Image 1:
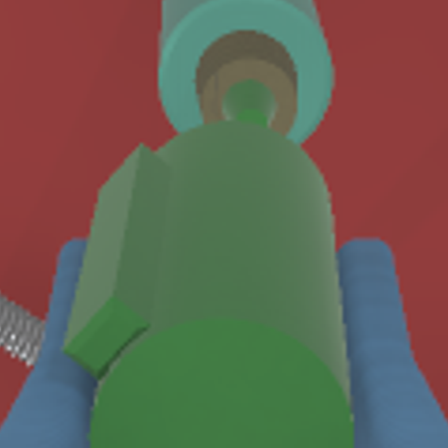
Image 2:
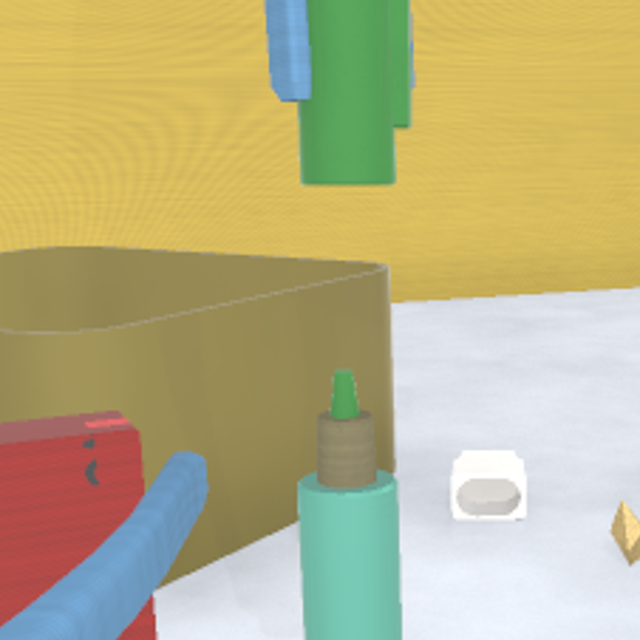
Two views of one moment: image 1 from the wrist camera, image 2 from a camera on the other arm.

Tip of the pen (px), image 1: (251, 124)
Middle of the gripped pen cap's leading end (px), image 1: (230, 216)
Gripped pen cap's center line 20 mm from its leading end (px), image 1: (226, 321)
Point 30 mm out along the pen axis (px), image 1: (264, 231)
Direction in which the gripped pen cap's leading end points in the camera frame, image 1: [0.01, -0.31, 0.95]
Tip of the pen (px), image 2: (343, 370)
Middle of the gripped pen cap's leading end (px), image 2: (348, 184)
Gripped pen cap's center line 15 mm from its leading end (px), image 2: (345, 73)
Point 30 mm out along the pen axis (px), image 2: (334, 158)
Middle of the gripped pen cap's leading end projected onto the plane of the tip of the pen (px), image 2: (355, 368)
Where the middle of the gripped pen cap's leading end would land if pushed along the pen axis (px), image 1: (224, 125)
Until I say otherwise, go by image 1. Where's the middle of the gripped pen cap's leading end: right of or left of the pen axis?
Left
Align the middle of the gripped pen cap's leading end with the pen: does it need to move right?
Yes
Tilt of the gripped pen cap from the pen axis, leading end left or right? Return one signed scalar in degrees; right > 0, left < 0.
2
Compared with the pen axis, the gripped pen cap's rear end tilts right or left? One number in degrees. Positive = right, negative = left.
-2
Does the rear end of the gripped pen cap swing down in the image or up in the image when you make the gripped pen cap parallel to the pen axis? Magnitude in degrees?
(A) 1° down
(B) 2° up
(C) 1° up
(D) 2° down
B
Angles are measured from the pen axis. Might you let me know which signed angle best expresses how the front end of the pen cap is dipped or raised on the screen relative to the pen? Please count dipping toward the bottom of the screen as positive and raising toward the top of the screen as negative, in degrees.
-2°
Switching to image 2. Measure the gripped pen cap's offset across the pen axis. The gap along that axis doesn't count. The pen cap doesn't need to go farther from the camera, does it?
No, it doesn't.
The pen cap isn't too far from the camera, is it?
Yes, it is.
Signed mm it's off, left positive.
-1.8 mm
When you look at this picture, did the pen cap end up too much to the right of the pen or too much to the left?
right
